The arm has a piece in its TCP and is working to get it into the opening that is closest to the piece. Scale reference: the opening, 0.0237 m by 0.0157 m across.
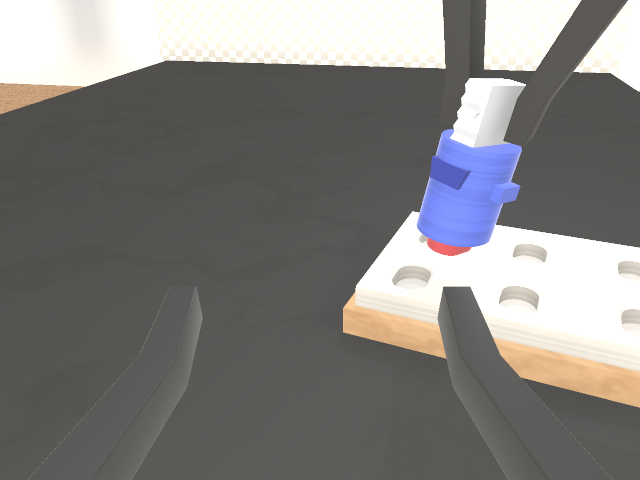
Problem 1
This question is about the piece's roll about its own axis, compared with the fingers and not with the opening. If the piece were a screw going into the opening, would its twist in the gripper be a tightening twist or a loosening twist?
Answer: It would be a tightening twist of 19.9 degrees.
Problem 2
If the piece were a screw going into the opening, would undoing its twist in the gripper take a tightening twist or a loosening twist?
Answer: It would take a loosening twist of 19.9 degrees.
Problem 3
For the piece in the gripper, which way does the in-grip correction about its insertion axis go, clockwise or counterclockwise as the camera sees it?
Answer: counterclockwise
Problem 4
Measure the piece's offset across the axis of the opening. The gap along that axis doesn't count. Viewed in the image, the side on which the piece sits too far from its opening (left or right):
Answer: Right
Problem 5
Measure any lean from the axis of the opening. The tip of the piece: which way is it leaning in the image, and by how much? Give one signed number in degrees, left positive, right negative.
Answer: 10.2°
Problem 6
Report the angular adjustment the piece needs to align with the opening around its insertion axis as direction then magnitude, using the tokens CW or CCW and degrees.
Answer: CCW 25.0
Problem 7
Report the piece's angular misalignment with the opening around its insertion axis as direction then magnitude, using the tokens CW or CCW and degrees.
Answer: CW 25.0
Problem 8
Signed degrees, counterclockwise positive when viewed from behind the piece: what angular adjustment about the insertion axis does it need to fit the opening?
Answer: +25.0
